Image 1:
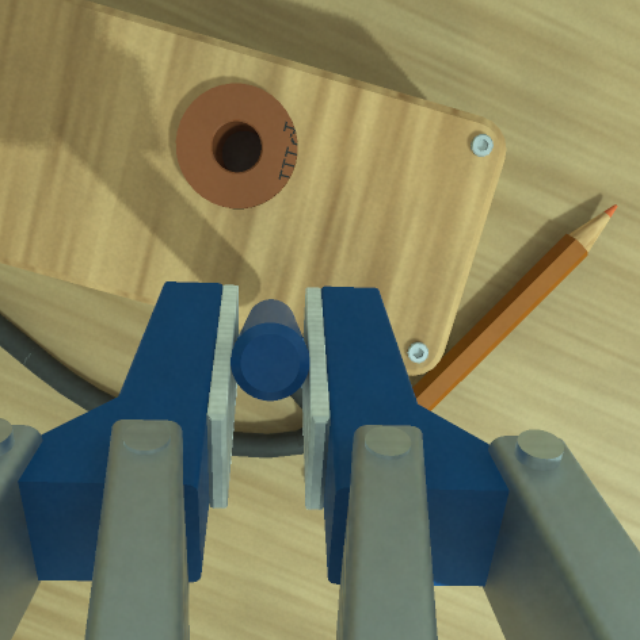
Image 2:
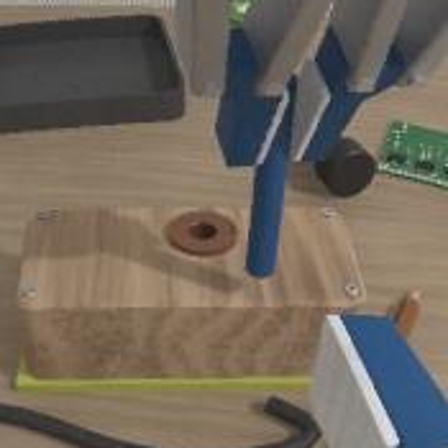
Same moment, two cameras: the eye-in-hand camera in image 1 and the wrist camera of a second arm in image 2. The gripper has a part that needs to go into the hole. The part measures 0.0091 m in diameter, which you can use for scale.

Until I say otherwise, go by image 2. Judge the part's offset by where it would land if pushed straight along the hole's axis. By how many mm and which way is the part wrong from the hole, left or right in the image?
18.7 mm right
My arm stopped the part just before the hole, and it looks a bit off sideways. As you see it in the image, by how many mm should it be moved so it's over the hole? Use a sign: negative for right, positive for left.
+18.7 mm
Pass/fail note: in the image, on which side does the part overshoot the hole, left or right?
Right
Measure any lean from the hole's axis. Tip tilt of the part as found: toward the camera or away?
As found, the tip is tilted 3.9° toward the camera.
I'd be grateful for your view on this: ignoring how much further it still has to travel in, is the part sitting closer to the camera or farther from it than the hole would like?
closer
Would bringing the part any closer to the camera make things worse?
Yes
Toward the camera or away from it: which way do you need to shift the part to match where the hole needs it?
Away
